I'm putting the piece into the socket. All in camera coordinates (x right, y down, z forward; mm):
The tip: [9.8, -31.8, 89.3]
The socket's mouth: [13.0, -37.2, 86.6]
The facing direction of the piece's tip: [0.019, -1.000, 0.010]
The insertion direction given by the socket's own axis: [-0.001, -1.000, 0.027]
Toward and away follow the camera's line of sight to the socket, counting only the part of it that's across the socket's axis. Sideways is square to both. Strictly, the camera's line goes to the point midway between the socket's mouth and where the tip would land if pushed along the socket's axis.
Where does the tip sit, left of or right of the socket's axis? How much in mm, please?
3.6 mm left

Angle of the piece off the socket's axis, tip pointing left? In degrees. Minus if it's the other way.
-1

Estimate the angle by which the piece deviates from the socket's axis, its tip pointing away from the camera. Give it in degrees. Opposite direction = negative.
-1

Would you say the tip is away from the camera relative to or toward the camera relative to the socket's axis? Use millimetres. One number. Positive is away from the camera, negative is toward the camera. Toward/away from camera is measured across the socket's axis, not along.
2.4
